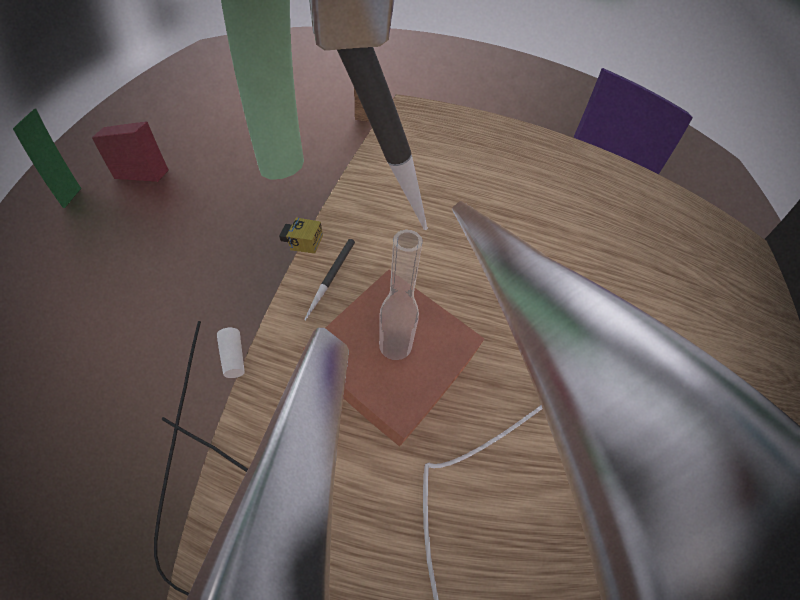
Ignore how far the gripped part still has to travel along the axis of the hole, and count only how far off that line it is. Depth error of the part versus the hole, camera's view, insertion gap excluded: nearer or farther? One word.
nearer
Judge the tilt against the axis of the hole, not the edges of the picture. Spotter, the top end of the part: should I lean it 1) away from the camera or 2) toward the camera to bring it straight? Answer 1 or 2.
1
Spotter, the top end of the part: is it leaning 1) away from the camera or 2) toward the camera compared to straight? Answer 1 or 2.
2
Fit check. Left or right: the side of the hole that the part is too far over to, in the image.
Right
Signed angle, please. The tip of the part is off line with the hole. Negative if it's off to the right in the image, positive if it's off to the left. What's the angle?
-17.4°
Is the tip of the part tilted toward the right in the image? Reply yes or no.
yes
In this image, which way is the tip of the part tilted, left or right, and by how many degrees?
Right, 17.4 degrees
